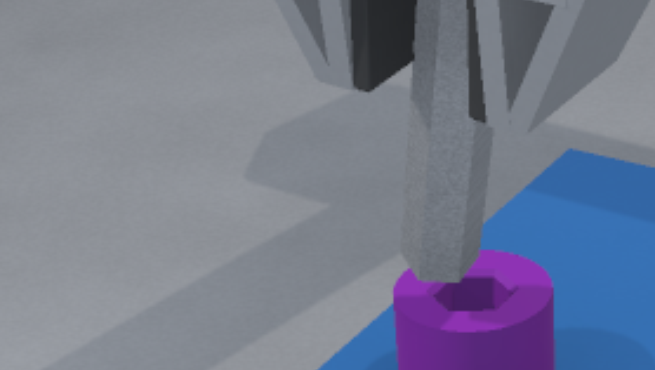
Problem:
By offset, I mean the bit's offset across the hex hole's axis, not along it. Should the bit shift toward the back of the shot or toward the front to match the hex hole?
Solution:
Toward the back
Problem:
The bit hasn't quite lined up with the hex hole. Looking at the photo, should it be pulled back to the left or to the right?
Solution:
It should be pulled back to the right.
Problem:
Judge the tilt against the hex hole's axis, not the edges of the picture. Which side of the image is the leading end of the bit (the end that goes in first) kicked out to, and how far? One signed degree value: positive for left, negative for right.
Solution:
5.2°
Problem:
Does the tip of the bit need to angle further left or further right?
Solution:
Further right
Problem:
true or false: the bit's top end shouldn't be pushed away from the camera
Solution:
false
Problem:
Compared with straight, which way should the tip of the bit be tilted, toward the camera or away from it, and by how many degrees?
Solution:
Toward the camera, 23.9°
